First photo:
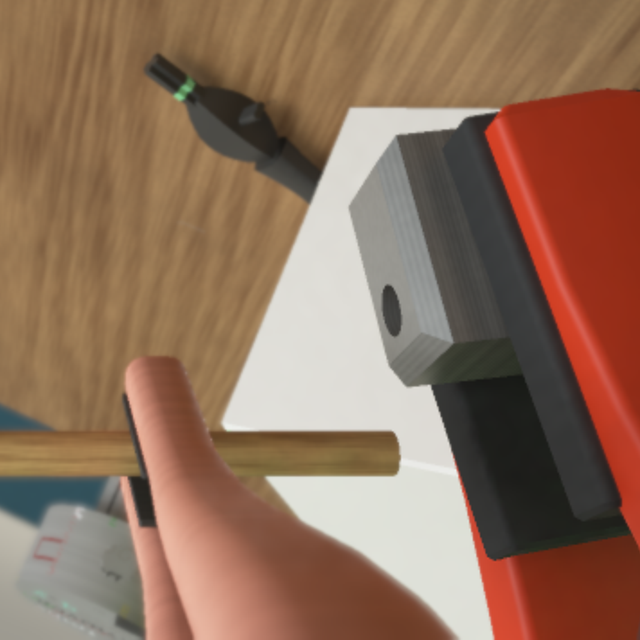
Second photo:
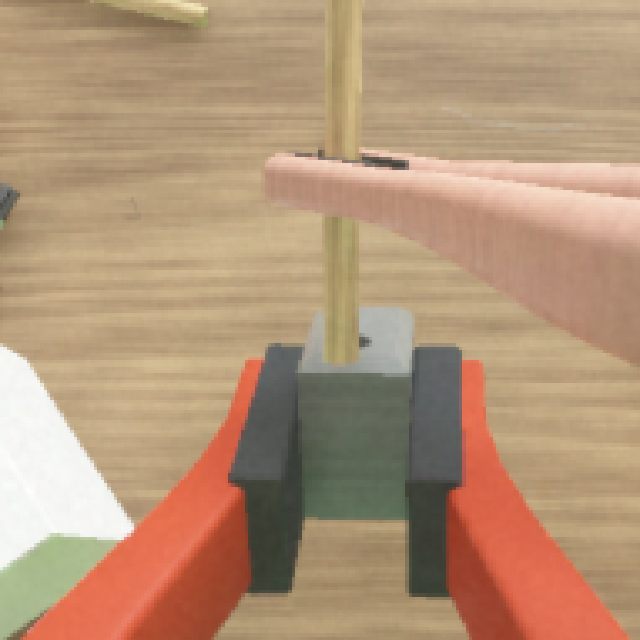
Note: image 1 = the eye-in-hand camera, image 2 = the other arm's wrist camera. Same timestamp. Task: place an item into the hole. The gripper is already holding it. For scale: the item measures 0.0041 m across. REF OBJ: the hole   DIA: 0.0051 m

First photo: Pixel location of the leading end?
[392, 453]
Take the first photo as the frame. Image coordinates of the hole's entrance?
[391, 310]
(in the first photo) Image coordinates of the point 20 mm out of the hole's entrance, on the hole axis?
[187, 333]
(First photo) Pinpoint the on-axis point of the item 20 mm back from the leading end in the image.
[177, 453]
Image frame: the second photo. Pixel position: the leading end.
[340, 359]
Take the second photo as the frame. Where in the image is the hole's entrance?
[351, 341]
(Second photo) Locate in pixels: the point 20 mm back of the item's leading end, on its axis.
[341, 193]
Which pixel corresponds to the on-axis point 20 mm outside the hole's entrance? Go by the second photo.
[348, 193]
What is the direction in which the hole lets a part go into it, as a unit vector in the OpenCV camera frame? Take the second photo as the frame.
[-0.01, 0.91, 0.41]
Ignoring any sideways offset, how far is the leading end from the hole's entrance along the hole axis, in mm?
3.2 mm
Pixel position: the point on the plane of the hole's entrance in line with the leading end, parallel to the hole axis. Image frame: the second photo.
[341, 384]
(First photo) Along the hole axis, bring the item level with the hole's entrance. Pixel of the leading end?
[426, 449]
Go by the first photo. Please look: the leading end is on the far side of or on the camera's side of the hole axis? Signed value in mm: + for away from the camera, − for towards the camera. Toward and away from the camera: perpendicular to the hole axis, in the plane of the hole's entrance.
-3.1
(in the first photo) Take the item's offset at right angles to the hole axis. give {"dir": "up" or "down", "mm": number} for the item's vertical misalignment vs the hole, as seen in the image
{"dir": "down", "mm": 13.3}
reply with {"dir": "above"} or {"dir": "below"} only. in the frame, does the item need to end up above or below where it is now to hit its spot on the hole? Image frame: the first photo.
{"dir": "above"}
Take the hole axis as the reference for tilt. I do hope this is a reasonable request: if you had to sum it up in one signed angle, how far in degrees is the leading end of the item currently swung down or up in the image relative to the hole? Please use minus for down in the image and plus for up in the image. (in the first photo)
-6°
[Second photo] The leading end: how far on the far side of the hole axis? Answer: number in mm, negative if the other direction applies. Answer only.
-13.6
